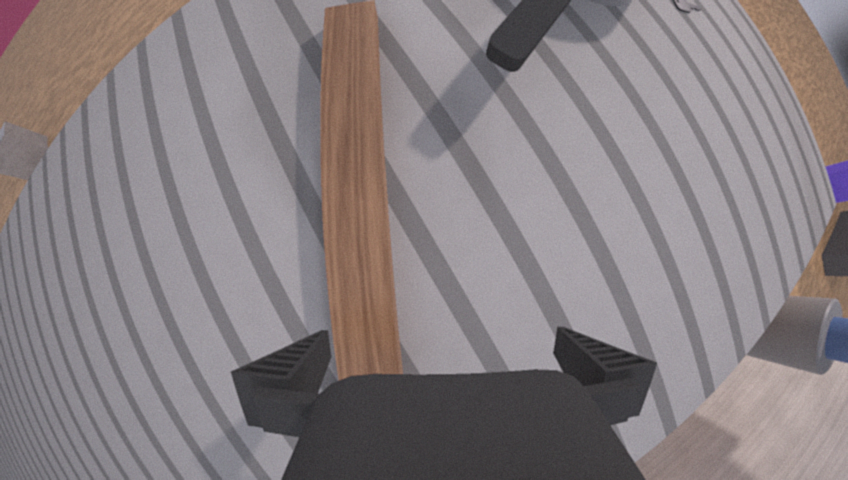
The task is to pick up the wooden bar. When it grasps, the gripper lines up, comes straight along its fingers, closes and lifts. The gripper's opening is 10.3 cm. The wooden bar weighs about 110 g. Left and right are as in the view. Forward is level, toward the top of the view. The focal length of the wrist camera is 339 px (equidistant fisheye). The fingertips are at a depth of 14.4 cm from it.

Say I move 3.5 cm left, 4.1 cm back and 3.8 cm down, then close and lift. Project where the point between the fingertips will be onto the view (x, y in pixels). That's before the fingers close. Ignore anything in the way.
(379, 395)

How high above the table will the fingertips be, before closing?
0.8 cm

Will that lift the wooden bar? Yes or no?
Yes

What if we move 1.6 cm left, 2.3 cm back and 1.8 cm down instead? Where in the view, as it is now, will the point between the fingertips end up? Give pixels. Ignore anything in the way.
(410, 380)

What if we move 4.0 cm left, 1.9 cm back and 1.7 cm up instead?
(348, 398)

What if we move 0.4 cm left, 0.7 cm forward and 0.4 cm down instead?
(435, 328)
